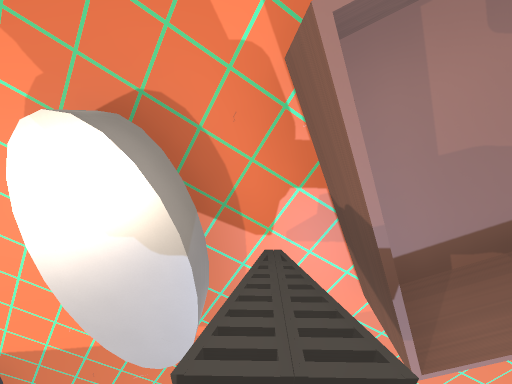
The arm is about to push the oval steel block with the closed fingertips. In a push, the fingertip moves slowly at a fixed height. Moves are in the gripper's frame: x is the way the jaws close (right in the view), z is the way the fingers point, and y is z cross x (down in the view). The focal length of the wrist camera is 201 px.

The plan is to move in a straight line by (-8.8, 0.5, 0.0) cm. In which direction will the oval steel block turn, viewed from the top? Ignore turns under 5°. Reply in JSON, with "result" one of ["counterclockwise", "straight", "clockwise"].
{"result": "straight"}
